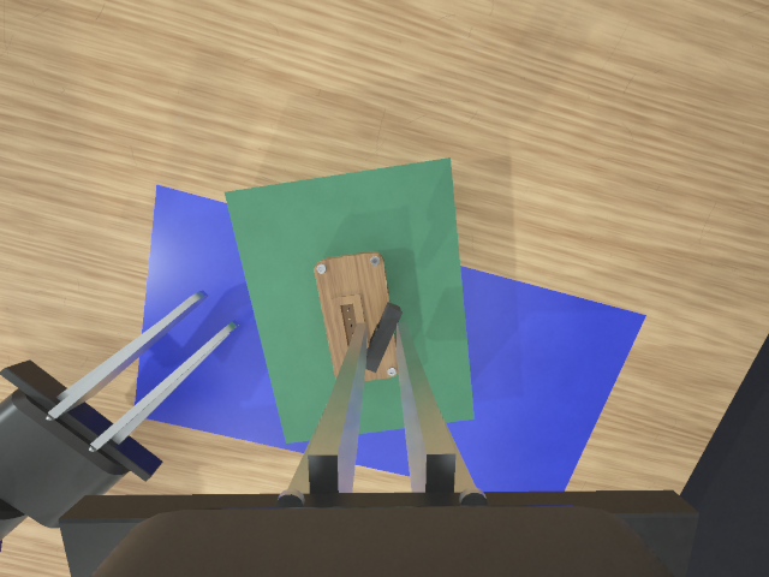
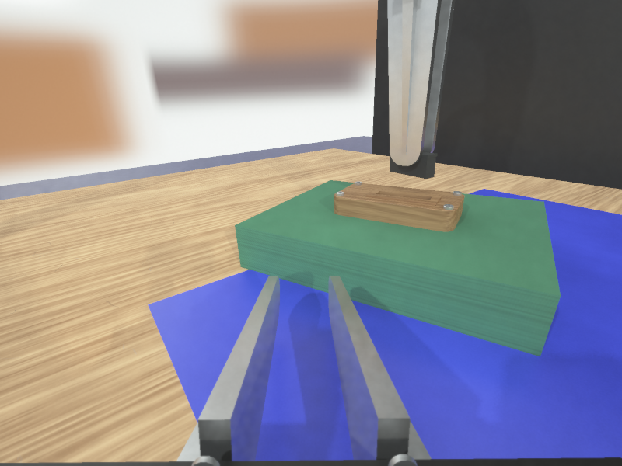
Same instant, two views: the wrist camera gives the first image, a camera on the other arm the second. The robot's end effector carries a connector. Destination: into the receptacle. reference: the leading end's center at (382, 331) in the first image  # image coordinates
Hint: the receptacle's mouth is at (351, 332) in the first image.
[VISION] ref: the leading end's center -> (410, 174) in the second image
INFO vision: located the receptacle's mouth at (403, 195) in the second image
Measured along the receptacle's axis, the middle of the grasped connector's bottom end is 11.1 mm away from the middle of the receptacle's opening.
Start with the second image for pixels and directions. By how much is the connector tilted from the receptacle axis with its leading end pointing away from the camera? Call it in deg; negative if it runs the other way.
-1
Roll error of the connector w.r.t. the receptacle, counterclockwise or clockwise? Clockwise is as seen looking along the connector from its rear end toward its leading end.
clockwise
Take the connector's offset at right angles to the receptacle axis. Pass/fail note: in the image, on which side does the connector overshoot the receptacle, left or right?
Right
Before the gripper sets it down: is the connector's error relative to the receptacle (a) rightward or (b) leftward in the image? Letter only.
a
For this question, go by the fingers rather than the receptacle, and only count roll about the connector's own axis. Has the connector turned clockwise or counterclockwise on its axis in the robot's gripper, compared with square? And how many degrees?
clockwise, 23°
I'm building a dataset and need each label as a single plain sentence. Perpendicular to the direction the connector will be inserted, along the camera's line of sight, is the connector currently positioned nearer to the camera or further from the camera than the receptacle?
It is positioned further from the camera.
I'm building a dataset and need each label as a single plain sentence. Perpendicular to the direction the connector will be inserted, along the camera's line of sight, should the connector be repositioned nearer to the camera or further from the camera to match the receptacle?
It should be repositioned nearer to the camera.
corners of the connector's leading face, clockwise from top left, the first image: (387, 301), (400, 306), (376, 360), (364, 355)
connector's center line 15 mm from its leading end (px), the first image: (382, 339)
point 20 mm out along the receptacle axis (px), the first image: (348, 343)
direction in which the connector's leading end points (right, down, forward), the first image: [-0.01, -0.17, 0.98]
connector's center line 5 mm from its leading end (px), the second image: (410, 167)
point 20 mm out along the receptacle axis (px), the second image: (405, 168)
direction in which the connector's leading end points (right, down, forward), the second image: [0.06, 0.92, 0.38]
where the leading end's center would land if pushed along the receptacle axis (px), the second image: (409, 188)
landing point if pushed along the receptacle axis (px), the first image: (382, 325)
